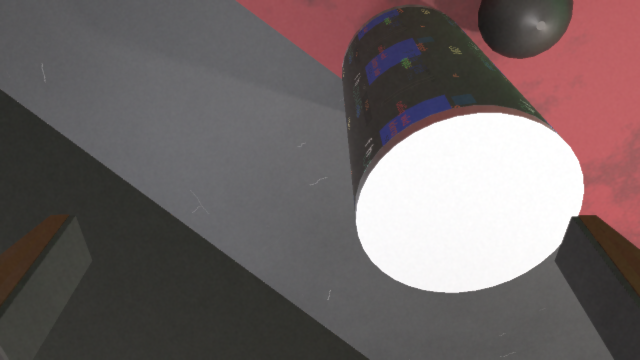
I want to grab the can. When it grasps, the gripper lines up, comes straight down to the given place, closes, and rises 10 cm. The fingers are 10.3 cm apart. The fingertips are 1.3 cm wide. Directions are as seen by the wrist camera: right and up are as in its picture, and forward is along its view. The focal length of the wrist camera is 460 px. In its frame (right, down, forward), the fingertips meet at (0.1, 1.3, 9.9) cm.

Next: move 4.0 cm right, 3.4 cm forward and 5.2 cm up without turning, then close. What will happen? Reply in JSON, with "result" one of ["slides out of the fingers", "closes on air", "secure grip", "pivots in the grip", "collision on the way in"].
{"result": "closes on air"}

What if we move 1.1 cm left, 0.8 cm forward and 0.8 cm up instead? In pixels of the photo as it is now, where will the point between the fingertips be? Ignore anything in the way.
(276, 201)
